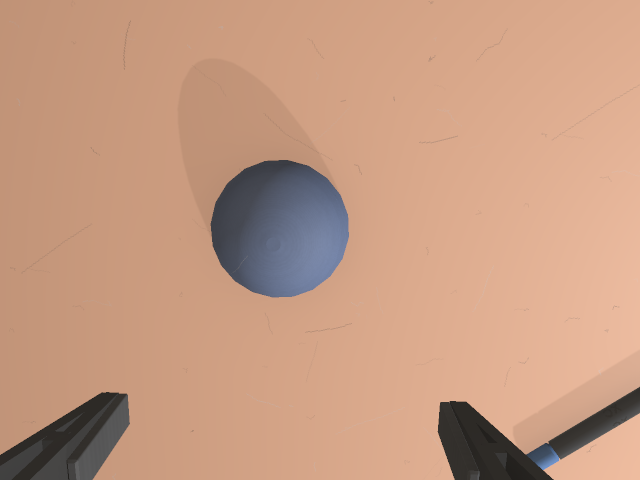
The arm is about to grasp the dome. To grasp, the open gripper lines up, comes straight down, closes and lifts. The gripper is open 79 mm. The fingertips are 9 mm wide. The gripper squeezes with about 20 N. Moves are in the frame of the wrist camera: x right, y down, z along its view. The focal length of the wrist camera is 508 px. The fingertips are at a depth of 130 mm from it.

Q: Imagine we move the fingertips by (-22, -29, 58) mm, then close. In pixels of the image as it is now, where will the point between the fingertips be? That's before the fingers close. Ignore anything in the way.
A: (234, 280)

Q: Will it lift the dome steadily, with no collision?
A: No.

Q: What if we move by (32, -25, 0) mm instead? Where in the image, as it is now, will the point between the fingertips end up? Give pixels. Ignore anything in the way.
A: (410, 313)

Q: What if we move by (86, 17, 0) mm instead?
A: (619, 477)

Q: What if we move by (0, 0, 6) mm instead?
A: (284, 405)

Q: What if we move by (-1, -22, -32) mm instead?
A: (265, 354)

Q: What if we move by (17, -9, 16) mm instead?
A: (347, 360)

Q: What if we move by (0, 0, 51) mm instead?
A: (293, 363)

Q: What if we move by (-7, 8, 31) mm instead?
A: (267, 402)

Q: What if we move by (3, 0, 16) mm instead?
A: (297, 393)
